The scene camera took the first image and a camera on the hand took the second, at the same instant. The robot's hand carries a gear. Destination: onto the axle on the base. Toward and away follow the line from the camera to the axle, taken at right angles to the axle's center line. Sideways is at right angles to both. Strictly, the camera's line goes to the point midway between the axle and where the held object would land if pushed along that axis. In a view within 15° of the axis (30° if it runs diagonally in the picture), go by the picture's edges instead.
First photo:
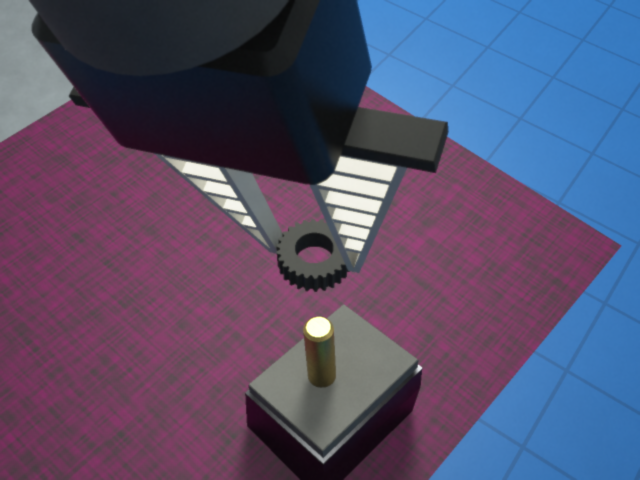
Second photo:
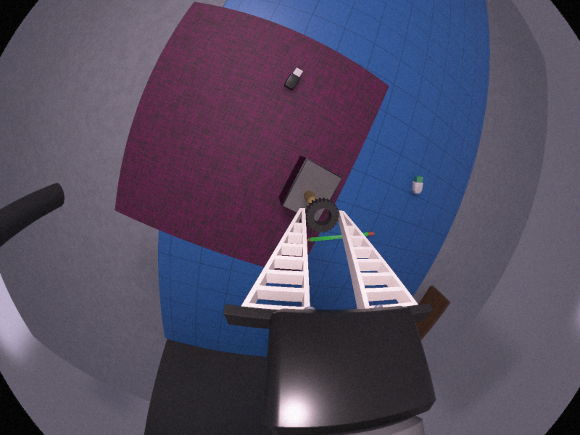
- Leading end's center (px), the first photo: (314, 261)
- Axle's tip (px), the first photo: (318, 326)
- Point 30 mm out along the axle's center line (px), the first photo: (315, 284)
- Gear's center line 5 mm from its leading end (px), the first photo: (314, 254)
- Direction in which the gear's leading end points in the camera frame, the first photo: [0.01, 0.63, 0.77]
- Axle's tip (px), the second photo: (313, 203)
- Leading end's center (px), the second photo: (320, 213)
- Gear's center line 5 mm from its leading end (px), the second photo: (321, 215)
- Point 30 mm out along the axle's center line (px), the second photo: (317, 210)
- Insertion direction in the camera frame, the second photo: [-0.05, -0.29, 0.96]
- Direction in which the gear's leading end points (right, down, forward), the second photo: [-0.11, -0.33, 0.94]
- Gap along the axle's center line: 44.1 mm
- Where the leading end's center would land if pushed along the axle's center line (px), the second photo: (313, 202)
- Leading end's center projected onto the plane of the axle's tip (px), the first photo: (319, 325)
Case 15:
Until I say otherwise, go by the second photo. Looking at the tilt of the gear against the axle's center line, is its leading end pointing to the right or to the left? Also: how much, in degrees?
1° left
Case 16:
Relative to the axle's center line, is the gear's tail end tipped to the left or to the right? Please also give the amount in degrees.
1° right
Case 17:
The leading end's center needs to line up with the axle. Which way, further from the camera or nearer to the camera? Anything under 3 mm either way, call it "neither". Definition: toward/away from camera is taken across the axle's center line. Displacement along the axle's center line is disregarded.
neither
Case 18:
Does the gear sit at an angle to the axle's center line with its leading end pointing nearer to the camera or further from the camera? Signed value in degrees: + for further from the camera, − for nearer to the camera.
-4
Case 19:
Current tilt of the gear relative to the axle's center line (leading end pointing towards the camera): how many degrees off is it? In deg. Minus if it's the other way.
4
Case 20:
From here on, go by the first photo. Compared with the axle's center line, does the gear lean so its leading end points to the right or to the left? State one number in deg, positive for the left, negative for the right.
2
